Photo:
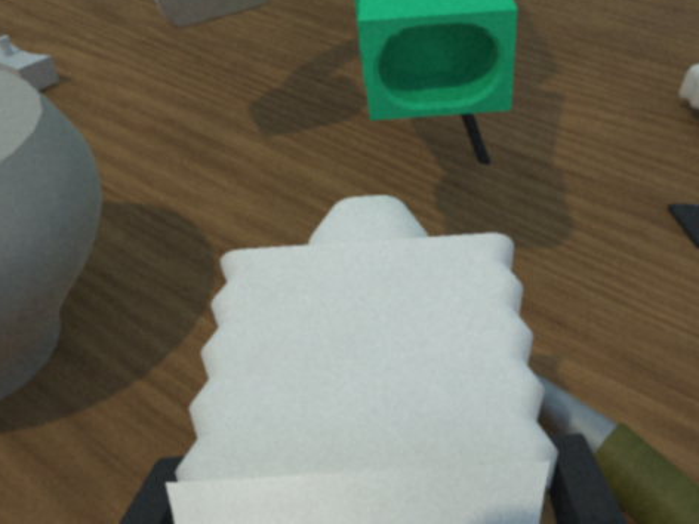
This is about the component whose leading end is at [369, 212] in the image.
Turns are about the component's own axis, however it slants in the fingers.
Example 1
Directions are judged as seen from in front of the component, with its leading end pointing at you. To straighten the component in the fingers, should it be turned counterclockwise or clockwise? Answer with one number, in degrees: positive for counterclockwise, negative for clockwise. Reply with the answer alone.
0
